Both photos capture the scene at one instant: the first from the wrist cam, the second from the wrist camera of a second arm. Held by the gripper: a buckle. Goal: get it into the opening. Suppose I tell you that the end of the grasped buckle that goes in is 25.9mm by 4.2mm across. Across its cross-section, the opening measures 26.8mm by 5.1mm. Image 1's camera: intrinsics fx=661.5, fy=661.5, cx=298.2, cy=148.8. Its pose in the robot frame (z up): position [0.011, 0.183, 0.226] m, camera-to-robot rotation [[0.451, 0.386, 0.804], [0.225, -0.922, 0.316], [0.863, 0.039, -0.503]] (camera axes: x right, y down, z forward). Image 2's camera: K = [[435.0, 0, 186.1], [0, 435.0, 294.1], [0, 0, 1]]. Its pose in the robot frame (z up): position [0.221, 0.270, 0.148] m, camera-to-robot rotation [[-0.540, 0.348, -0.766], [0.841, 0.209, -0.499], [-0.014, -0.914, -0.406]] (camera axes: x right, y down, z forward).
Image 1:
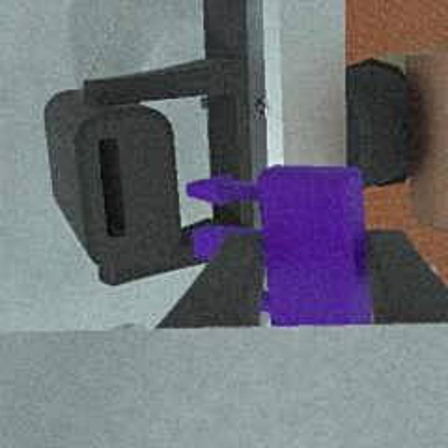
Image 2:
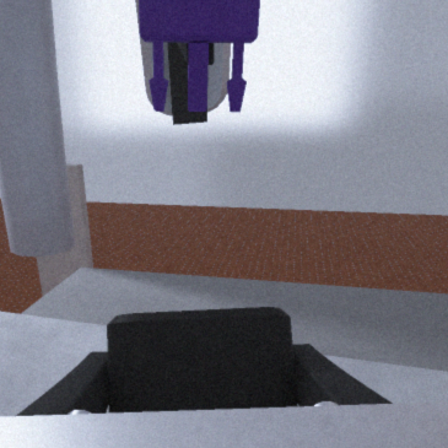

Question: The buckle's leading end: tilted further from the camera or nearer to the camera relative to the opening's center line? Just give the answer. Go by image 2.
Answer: Further

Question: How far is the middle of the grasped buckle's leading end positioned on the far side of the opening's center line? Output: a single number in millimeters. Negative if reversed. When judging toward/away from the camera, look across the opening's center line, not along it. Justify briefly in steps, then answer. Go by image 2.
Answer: Image 2: leading end at x=197, y=111, opening at x=203, y=316
Image 1: leading end at x=198, y=240, opening at x=112, y=188
Let g be the gap along the axis, d the offset away from image 2's camera, and s the offset to the right in image 2
s ≈ 1.4 mm
In image 2 it looks 55.9 mm out along the axis: 1.0 g - 0.1 d = 55.9
In image 1 it looks -4.4 mm across the axis (down is positive): 0.77 d - 0.64 s = -4.4
Solving: g = 55.4 mm, d = -4.6 mm
Answer: -4.6

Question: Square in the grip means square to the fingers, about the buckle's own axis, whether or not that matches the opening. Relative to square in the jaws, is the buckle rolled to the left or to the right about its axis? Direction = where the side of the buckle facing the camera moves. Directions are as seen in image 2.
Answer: Right

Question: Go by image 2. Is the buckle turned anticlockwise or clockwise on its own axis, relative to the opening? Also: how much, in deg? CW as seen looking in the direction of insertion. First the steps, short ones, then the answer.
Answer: Across its leading end, its midline runs from x=154, y=111 to x=239, y=112
Matched to the opening, that would run from x=154, y=111 to x=239, y=112
So it's rolled about 0°
Answer: 0°

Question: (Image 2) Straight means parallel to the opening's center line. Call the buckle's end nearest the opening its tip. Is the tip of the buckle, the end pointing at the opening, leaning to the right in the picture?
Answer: No

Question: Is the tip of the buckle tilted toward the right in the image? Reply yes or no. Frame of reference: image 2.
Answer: no
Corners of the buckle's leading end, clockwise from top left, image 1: x=185, y=184, x=199, y=179, x=211, y=294, x=198, y=302
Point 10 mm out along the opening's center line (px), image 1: x=120, y=197
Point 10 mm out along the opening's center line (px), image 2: x=201, y=279
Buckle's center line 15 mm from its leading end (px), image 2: x=198, y=48
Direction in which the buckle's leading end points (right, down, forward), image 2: [-0.01, 0.91, 0.42]
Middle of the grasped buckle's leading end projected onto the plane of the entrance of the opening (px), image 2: x=208, y=314
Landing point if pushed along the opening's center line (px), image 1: x=129, y=181
